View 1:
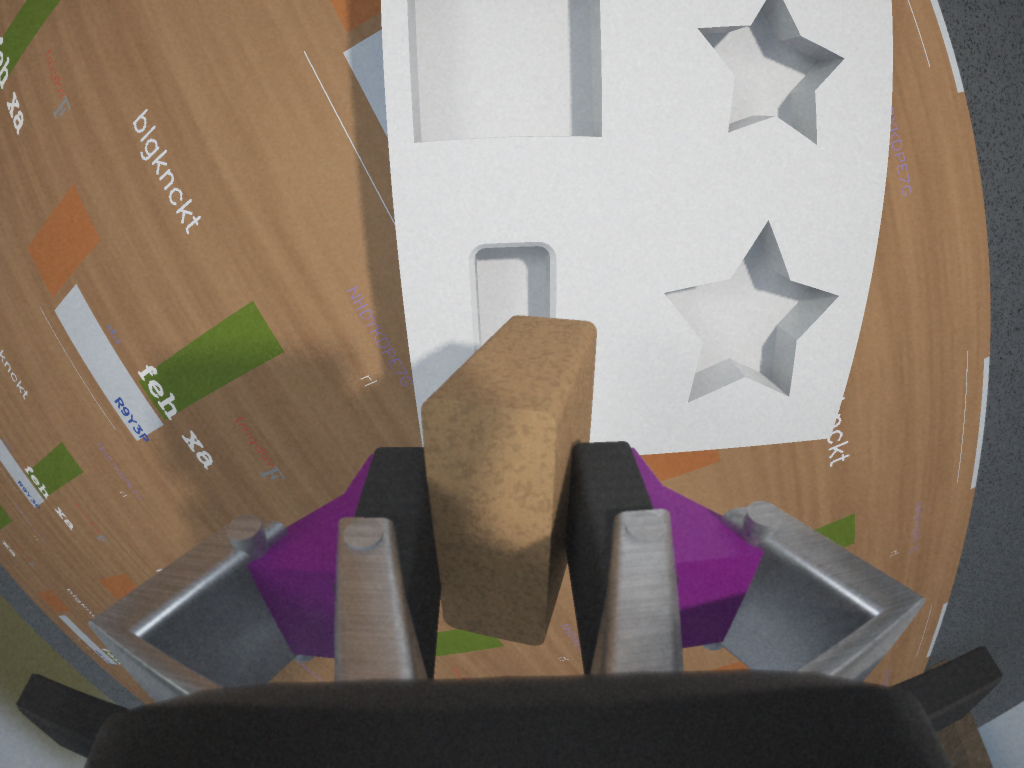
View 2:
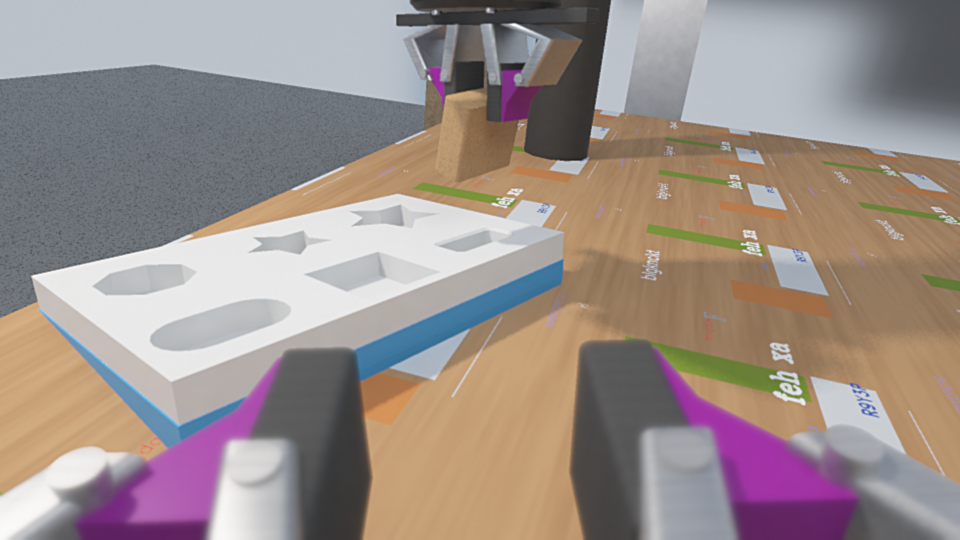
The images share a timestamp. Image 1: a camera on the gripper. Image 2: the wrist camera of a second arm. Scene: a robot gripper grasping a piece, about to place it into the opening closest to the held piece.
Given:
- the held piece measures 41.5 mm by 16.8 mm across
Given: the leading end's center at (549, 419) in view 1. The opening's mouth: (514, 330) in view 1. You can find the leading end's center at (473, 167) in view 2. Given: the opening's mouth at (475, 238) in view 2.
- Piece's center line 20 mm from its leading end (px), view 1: (523, 472)
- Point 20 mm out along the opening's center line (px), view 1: (517, 364)
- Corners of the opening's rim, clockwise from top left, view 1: (473, 249), (550, 247), (550, 401), (483, 404)
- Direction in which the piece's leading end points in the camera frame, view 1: [0.27, -0.38, 0.88]
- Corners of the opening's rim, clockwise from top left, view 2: (434, 244), (488, 227), (514, 233), (461, 252)
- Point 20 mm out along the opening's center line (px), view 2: (475, 202)
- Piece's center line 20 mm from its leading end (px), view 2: (479, 131)
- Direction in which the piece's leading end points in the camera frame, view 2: [-0.17, 0.80, 0.58]
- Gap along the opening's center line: 37.1 mm
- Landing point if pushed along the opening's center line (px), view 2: (472, 235)
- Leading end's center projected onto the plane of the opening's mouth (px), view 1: (535, 343)

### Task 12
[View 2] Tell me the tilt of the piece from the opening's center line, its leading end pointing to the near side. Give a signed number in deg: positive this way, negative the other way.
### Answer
-16

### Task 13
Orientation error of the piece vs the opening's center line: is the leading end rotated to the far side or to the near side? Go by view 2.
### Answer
Far side

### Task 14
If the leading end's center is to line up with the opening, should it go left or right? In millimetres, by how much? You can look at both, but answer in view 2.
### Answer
1.4 mm right

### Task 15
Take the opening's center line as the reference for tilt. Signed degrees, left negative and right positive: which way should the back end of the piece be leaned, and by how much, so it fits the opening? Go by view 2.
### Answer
-9°

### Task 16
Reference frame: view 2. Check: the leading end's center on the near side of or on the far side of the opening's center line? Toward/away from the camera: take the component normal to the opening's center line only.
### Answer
Far side

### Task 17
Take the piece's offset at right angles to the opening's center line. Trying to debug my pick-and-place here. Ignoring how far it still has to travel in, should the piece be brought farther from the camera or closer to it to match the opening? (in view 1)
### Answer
Closer

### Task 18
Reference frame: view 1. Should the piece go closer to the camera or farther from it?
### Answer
Closer
